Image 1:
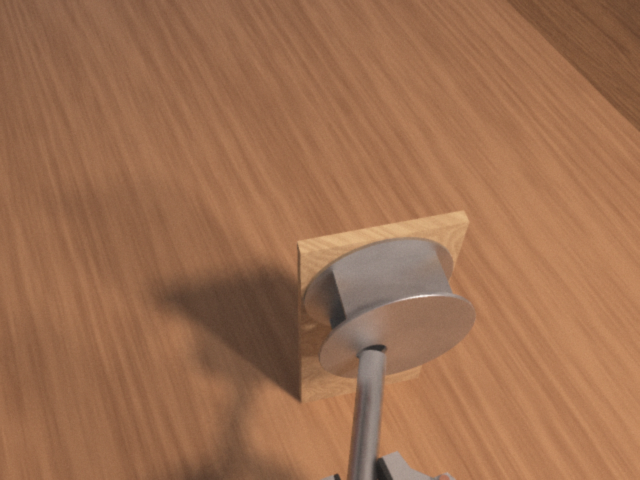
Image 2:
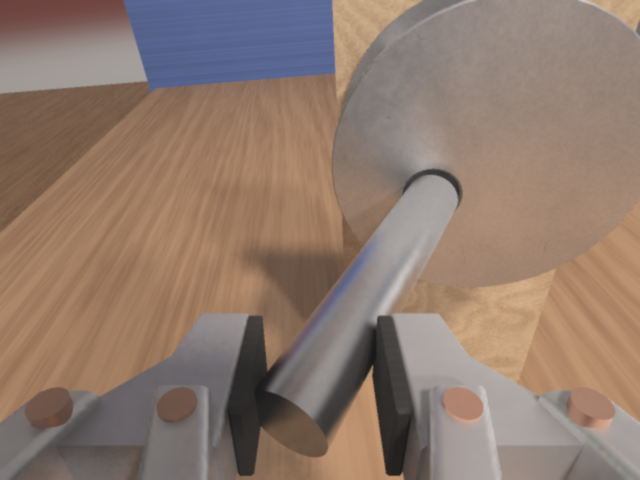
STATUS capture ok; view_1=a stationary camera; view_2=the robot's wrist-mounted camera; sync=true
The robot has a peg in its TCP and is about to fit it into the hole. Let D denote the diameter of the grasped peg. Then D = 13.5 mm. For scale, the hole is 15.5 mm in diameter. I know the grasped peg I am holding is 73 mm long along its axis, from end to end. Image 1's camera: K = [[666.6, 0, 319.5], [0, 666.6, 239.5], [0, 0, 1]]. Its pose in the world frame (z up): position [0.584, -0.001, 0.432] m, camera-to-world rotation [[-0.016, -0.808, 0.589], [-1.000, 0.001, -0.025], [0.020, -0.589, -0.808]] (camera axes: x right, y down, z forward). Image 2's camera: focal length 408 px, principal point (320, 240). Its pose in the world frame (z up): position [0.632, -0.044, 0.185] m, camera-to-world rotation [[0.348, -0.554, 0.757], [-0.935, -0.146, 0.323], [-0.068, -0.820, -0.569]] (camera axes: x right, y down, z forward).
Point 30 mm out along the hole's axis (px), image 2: (443, 264)
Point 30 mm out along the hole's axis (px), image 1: (389, 408)
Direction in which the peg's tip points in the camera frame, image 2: [0.48, -0.52, 0.71]
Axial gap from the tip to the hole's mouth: 3 mm
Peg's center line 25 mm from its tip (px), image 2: (400, 247)
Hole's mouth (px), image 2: (430, 196)
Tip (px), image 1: (373, 356)
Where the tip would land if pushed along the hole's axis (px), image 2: (431, 193)
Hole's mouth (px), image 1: (371, 352)
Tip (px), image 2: (432, 198)
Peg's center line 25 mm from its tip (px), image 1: (368, 403)
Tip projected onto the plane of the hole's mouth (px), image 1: (371, 352)

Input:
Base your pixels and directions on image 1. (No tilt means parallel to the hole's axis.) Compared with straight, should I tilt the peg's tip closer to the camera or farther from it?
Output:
Closer to the camera.

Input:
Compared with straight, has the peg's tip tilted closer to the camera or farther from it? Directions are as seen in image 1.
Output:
Farther from the camera.

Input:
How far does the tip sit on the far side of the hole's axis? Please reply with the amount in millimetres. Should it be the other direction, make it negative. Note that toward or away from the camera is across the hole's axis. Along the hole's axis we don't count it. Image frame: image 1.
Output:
-1
